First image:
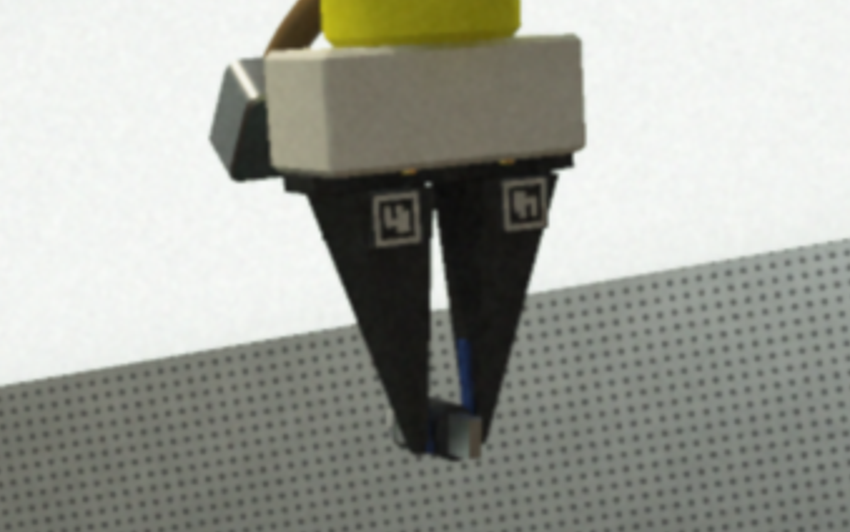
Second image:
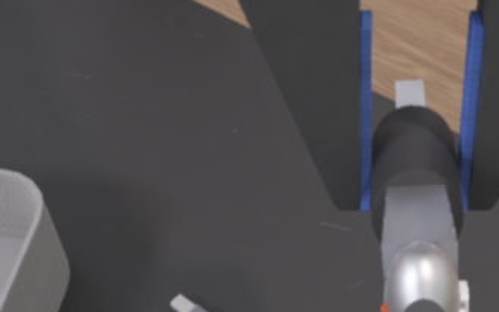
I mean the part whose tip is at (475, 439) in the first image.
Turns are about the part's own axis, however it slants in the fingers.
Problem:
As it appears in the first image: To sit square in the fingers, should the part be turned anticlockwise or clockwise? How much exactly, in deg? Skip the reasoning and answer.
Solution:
Anticlockwise, 4°
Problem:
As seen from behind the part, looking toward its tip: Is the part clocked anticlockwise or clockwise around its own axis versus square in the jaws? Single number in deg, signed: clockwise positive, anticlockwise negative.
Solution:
-4
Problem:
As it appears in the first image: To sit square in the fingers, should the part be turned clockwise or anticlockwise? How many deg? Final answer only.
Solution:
Anticlockwise, 4°
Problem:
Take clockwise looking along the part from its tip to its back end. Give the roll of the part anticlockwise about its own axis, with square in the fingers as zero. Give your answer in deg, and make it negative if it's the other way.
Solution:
-4
